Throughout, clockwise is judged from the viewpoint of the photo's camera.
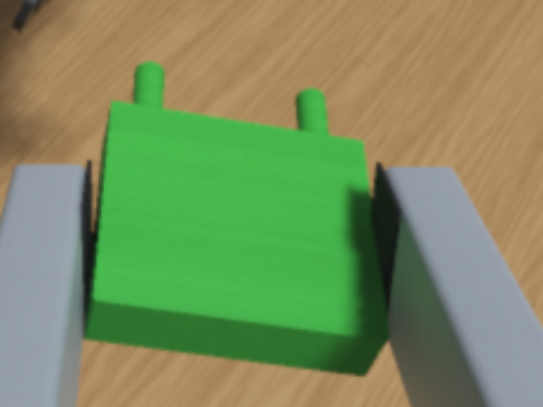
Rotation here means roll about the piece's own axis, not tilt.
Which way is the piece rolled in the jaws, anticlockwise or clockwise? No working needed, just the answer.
clockwise
